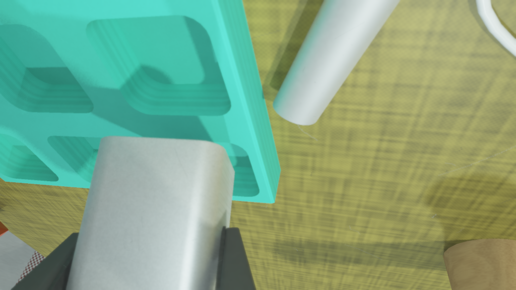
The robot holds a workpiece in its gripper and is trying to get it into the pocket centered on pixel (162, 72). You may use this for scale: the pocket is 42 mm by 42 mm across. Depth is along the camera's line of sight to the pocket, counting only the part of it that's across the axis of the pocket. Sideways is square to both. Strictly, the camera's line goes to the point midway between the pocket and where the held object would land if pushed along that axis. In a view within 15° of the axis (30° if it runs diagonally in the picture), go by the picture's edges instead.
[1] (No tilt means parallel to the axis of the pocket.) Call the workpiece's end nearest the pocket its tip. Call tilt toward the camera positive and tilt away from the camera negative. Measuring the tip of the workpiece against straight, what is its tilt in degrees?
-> +13°

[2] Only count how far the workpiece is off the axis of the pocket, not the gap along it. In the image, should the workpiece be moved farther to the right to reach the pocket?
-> No

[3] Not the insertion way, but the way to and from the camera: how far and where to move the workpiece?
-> 21 mm closer to the camera

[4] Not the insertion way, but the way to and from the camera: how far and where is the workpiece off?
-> 21 mm too far from the camera

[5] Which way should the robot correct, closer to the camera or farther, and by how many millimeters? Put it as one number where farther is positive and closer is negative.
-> -21 mm

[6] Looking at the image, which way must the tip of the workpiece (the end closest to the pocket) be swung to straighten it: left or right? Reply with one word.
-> right

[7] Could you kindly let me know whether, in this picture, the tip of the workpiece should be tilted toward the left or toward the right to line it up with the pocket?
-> The tip should be tilted toward the right.
